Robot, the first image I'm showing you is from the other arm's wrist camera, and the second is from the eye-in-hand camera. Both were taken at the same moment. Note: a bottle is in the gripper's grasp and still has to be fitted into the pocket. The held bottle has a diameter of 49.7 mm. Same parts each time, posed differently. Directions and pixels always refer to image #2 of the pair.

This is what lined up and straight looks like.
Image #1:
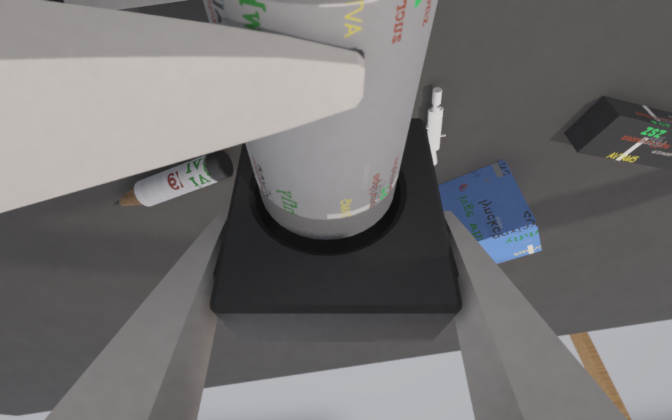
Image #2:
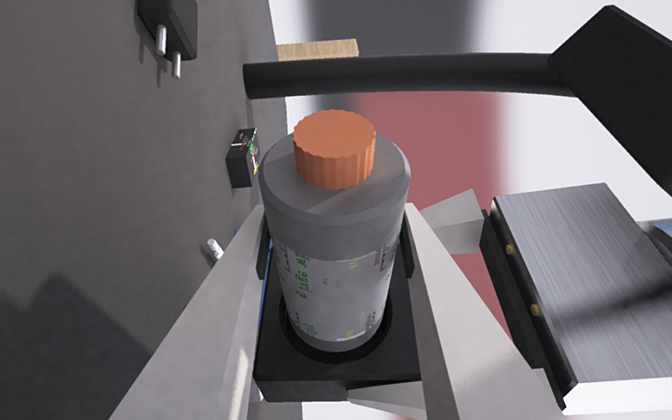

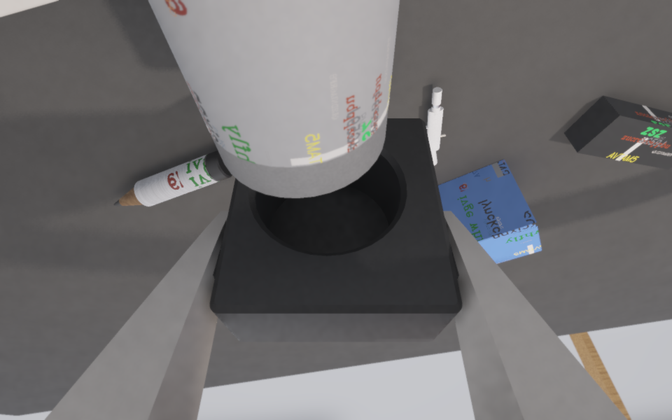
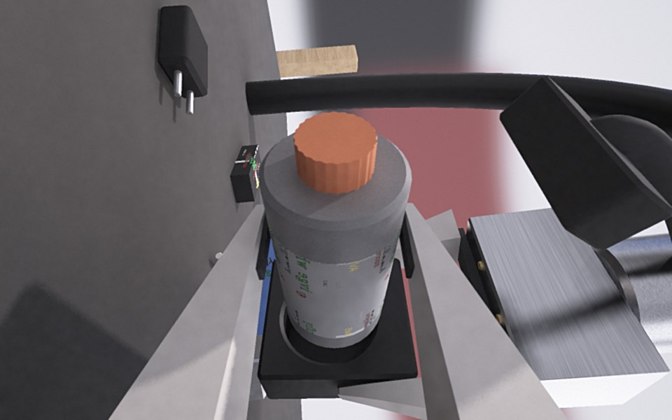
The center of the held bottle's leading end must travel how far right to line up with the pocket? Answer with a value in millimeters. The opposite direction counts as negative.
-3.1

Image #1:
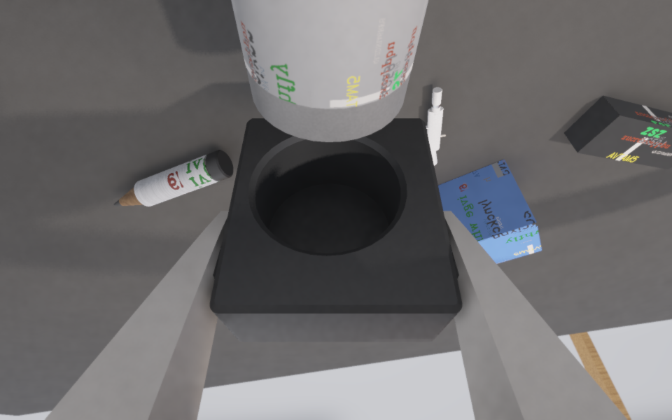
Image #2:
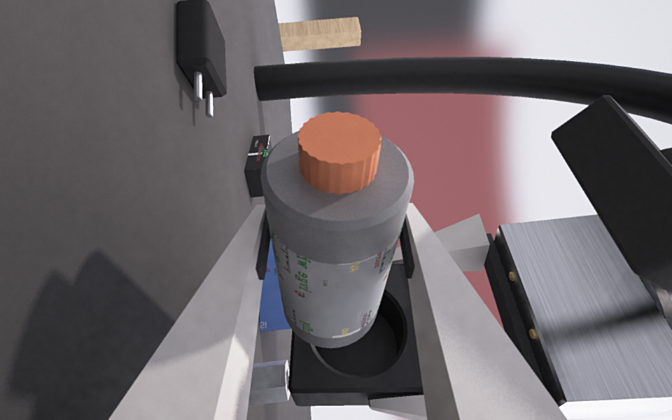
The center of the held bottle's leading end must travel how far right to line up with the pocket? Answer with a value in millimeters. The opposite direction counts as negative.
15.6

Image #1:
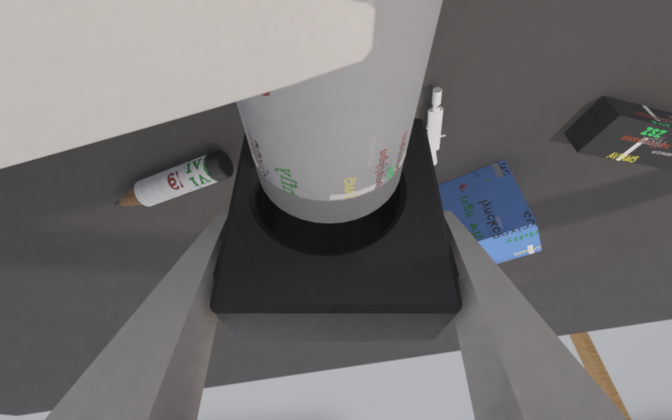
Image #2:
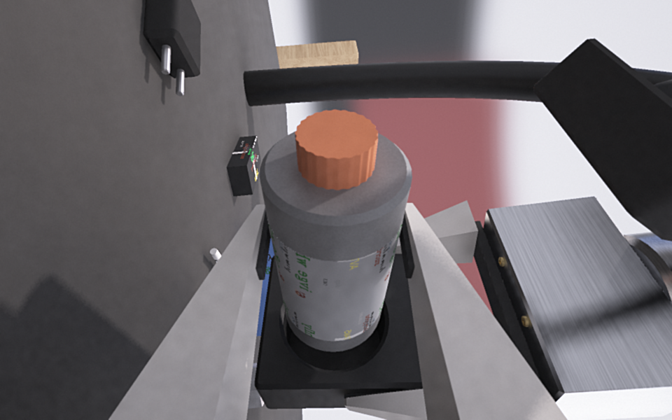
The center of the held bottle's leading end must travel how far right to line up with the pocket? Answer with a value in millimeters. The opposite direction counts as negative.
0.5

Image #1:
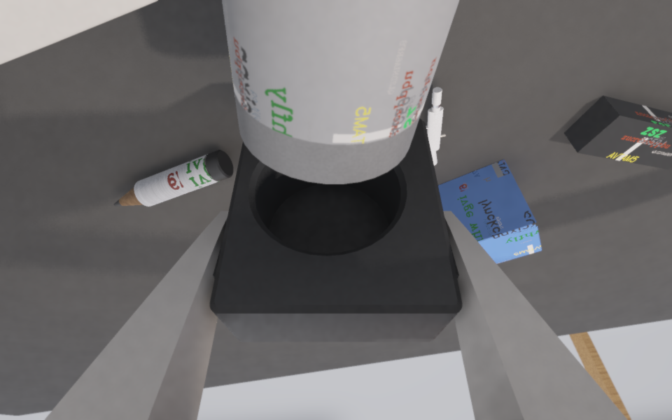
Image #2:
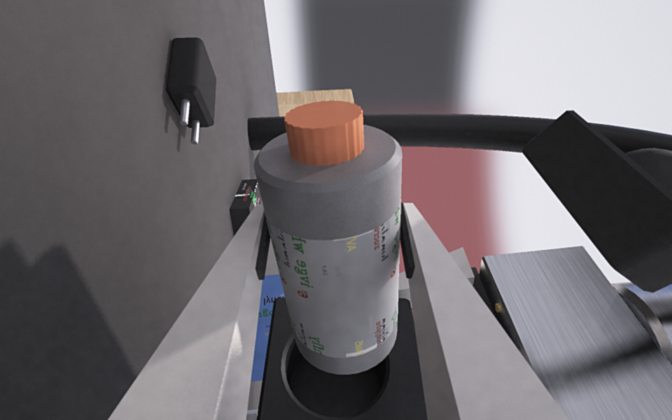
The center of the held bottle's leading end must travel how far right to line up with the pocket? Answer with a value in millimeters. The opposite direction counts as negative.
-4.2
